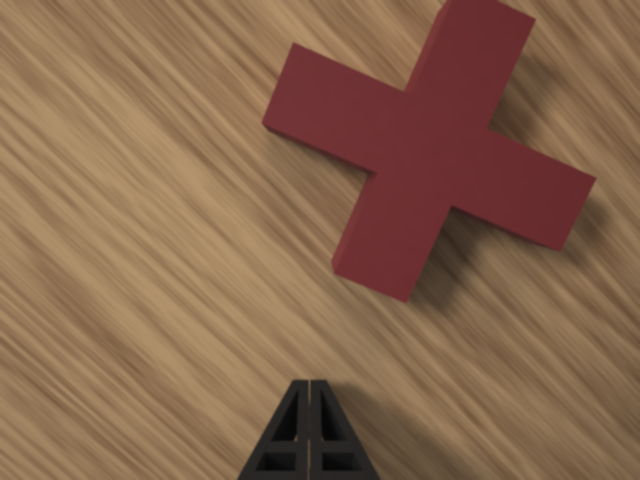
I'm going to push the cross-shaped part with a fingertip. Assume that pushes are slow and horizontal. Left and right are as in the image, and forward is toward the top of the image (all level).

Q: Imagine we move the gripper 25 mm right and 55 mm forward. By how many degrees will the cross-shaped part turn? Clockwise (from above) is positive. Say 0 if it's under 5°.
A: 0

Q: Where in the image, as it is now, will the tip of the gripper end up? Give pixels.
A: (403, 201)

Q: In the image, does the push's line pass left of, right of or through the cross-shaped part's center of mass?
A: Through it

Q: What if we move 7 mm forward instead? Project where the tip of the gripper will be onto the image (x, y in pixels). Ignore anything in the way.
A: (309, 378)

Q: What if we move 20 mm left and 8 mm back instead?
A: (238, 429)

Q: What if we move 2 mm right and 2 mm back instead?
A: (315, 405)
